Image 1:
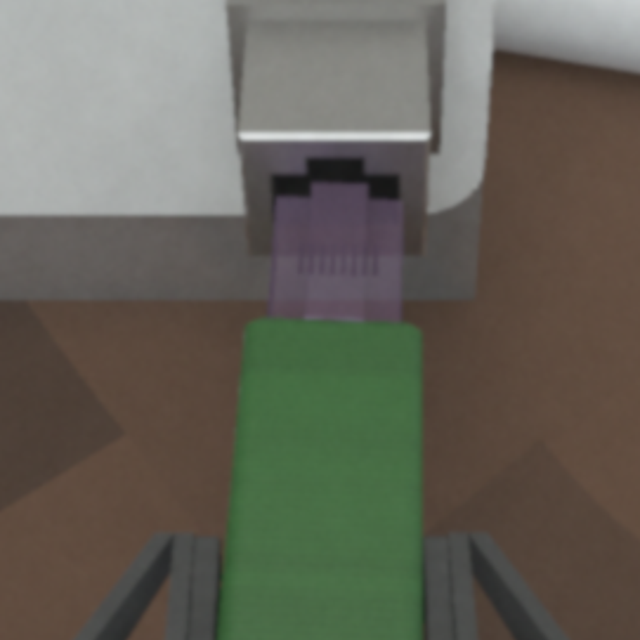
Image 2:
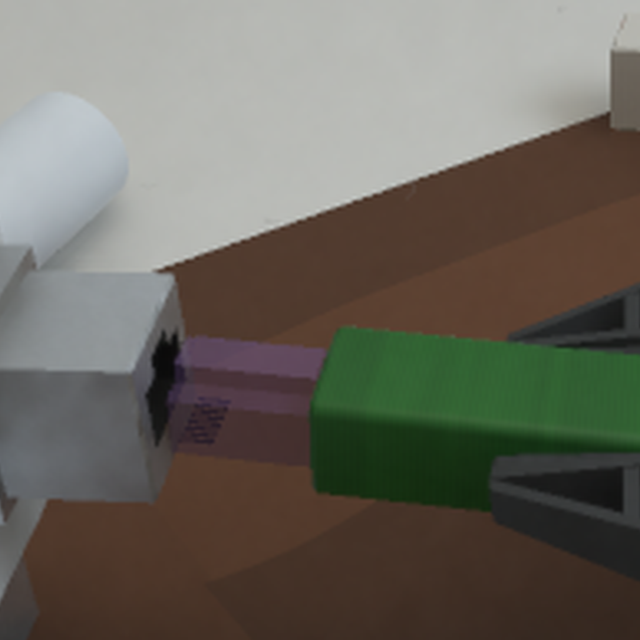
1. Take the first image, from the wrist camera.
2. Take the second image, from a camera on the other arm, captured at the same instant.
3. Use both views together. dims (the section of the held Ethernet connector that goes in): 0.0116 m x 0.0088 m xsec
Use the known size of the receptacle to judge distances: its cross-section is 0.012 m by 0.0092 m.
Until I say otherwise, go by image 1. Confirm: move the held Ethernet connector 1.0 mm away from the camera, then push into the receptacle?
Not yet. That move goes the wrong way. Tilt the held Ethernet connector's tail end 4 degrees towards the camera, pivoting on its tip. Move the held Ethernet connector 1.0 mm towards the camera. Then push it straight in.
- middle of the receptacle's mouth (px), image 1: x=335, y=199
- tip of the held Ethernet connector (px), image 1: x=339, y=219
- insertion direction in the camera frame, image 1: [0.02, -0.67, 0.74]
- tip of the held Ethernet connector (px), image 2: x=182, y=393
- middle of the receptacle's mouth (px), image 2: x=166, y=387
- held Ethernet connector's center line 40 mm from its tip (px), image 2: x=566, y=433
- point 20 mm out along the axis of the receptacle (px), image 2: x=356, y=392
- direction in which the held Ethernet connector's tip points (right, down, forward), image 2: [-0.99, -0.10, 0.10]
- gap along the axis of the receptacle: 1.5 mm
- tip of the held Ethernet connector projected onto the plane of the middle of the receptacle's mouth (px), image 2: x=169, y=392
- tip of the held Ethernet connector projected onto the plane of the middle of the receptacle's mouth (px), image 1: x=339, y=207
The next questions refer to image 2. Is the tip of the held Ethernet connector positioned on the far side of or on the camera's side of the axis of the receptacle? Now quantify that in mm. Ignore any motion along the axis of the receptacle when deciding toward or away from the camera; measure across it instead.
far side, 0.9 mm
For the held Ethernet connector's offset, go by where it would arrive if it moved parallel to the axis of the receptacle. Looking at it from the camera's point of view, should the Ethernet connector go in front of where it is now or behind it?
front
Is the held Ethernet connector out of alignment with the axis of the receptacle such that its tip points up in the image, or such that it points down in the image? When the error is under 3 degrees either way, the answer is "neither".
up
